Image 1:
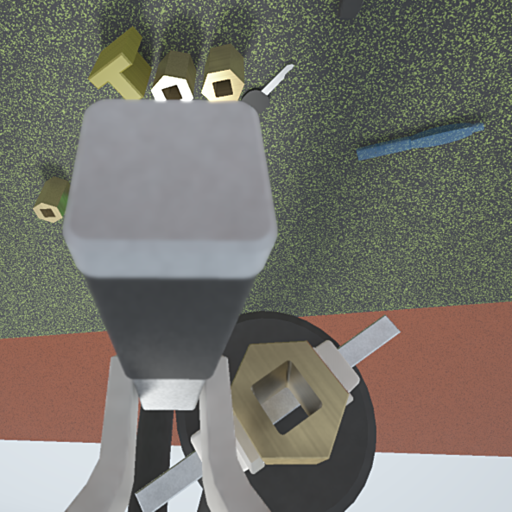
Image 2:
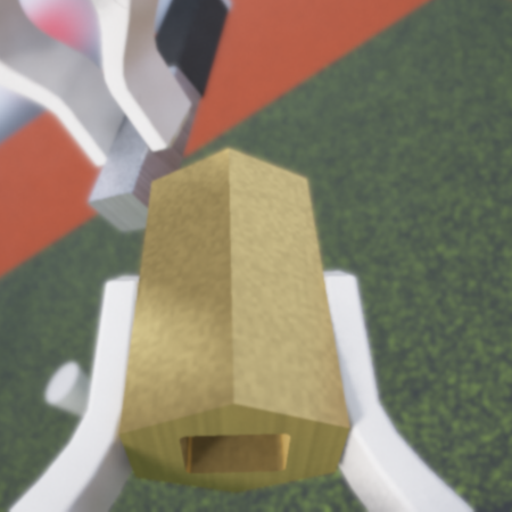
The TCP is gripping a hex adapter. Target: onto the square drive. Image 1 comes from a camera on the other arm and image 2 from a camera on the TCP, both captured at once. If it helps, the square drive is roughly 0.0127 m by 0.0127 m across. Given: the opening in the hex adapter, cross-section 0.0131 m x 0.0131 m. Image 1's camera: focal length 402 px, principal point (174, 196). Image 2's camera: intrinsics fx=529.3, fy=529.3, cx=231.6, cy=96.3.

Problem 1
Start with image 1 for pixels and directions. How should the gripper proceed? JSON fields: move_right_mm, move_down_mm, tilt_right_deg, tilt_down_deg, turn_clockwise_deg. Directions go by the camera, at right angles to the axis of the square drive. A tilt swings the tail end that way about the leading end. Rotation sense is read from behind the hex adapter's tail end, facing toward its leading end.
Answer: {"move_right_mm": -29.7, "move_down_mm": -2.5, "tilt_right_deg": -13, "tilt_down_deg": 0, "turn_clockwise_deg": -30}
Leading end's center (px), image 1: (285, 395)
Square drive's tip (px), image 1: (169, 380)
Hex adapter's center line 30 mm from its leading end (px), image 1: (284, 412)
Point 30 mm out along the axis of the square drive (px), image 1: (168, 400)
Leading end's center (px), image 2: (230, 207)
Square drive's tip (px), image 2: (125, 213)
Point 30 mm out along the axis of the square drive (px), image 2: (74, 356)
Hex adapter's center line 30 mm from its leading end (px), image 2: (233, 379)
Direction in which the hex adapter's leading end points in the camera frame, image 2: [-0.02, -0.63, 0.78]
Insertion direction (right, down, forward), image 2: [0.17, -0.70, 0.69]
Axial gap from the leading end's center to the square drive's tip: 6 mm
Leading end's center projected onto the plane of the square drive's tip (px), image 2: (235, 182)
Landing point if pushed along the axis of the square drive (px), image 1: (291, 392)
